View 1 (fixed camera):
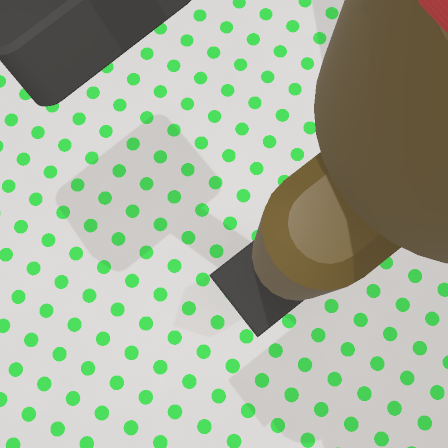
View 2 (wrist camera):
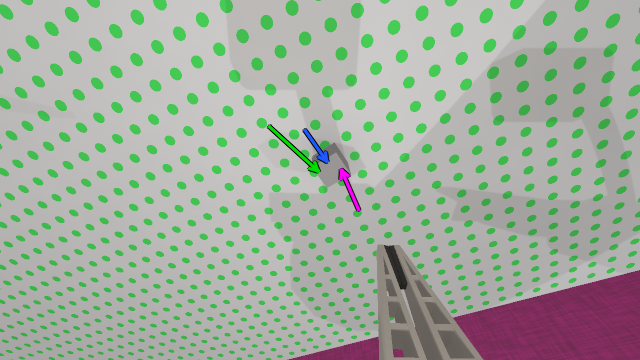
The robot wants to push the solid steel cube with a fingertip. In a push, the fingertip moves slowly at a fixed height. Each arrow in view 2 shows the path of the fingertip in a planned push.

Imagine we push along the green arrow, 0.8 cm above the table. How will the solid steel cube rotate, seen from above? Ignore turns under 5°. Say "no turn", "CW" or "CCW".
CCW
